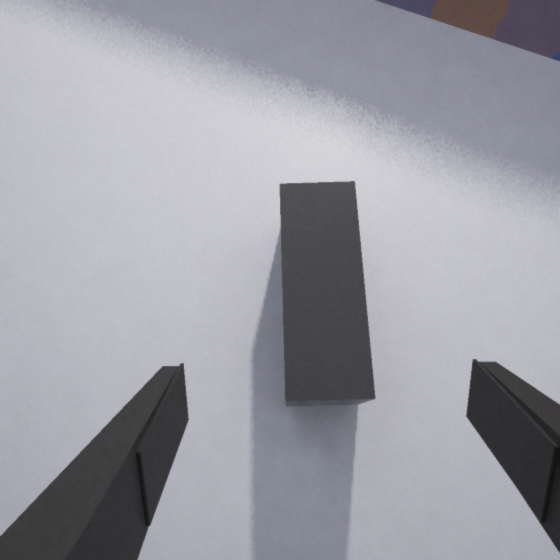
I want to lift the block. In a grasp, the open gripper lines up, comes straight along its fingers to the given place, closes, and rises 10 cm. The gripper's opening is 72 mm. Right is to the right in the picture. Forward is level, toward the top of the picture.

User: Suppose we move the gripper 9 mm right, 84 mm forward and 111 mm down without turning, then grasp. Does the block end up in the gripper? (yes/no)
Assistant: no
